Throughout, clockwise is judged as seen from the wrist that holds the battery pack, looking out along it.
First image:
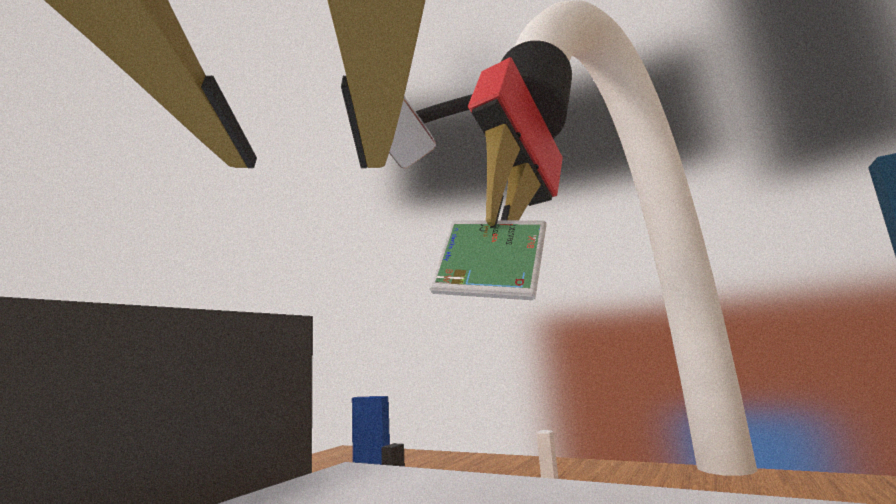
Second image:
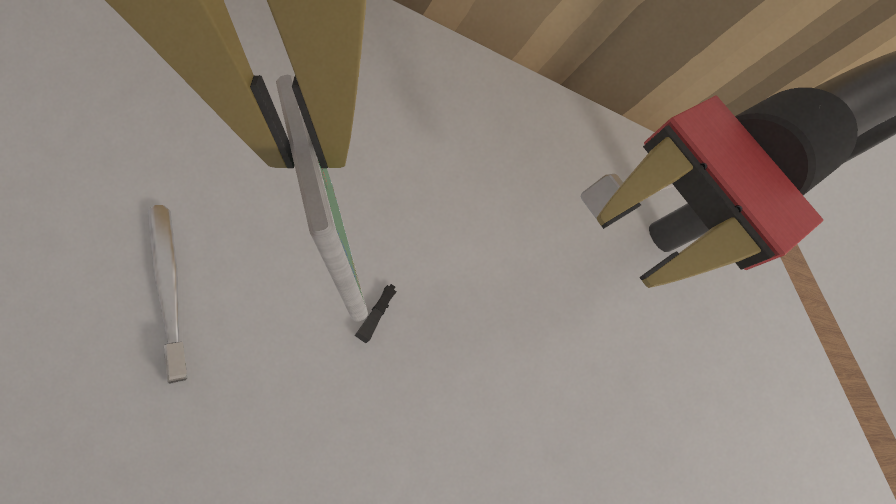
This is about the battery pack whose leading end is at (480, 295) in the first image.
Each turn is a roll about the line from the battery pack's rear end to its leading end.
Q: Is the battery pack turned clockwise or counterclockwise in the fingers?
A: Counterclockwise
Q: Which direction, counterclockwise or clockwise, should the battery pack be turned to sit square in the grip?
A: Clockwise
